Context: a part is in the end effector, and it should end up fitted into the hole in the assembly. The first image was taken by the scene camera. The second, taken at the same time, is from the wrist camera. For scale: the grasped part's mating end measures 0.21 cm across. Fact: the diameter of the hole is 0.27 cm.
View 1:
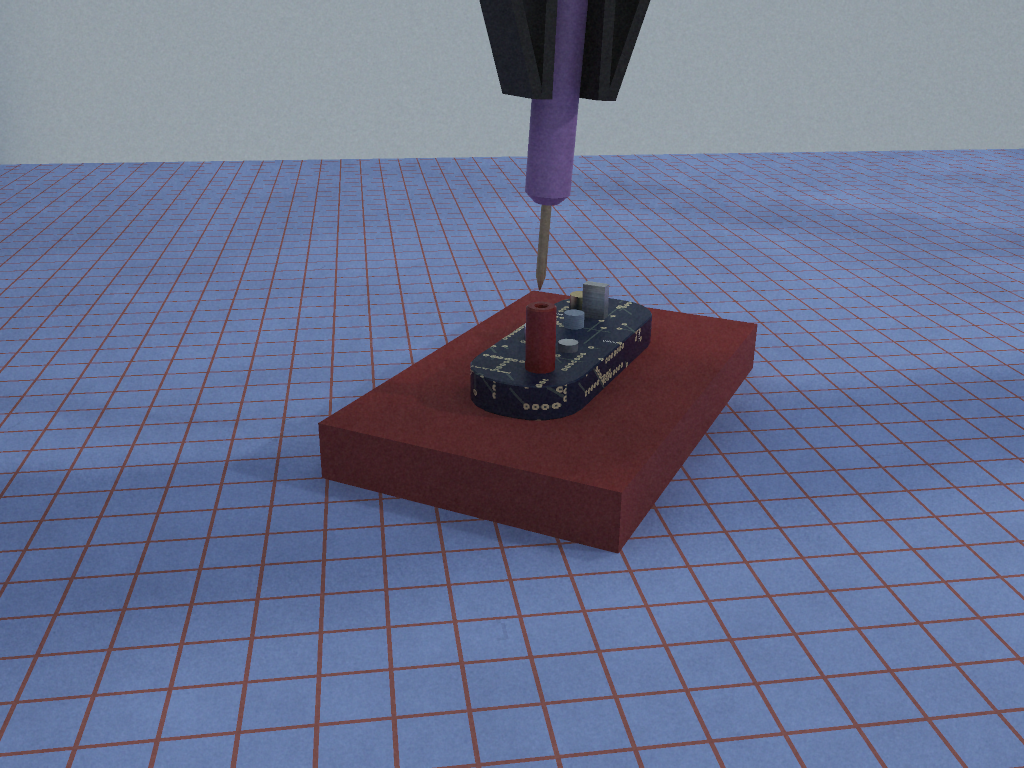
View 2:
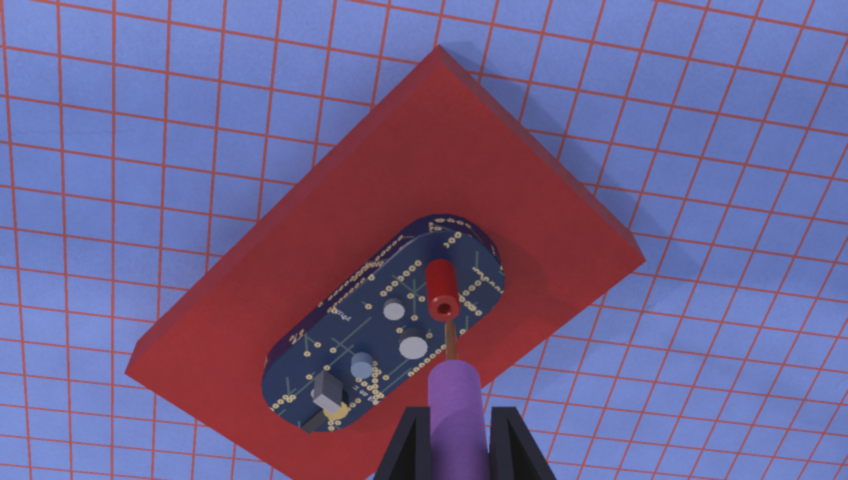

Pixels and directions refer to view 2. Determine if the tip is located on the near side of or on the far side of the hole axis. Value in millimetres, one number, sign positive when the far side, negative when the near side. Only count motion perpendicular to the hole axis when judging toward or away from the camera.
-0.5
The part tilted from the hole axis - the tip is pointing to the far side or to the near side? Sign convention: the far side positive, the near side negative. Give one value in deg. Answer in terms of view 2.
4
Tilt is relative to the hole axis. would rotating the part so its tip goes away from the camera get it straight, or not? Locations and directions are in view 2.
no
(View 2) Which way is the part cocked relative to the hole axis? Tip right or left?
right
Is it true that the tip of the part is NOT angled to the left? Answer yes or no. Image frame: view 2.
yes
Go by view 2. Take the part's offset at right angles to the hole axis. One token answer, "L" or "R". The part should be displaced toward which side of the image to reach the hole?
L
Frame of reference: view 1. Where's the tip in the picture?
(539, 290)
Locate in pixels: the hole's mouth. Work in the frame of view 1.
(541, 305)
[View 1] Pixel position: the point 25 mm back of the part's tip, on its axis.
(549, 173)
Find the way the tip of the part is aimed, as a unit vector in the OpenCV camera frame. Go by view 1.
[-0.07, 0.91, 0.42]
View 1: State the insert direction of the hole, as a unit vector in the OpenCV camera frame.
[-0.01, 0.93, 0.38]
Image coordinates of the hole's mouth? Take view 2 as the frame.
(444, 309)
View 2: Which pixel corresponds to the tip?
(449, 317)
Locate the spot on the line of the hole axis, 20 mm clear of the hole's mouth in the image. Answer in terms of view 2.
(452, 372)
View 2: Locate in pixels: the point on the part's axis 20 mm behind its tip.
(453, 377)
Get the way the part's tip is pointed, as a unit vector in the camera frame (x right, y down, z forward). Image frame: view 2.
[-0.01, -0.45, 0.89]
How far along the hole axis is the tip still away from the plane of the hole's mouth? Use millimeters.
3.7 mm
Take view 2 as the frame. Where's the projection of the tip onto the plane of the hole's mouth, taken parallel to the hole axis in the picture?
(448, 307)
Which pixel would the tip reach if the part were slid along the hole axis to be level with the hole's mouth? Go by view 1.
(539, 306)
